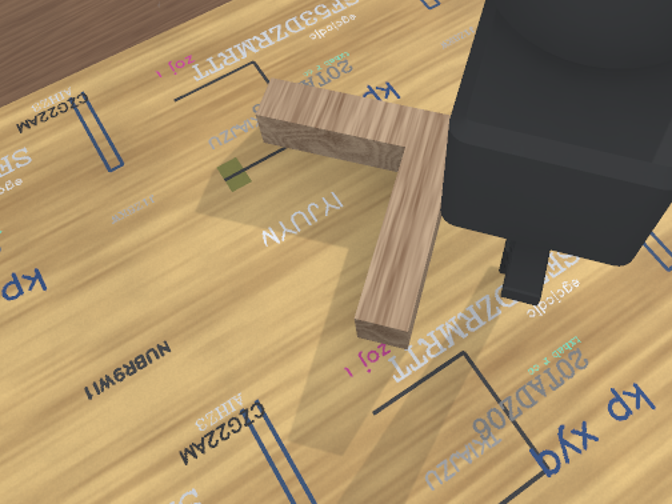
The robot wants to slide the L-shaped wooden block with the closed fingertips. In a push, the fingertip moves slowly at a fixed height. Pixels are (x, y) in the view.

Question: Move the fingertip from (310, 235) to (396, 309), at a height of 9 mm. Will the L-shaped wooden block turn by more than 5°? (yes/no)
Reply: yes
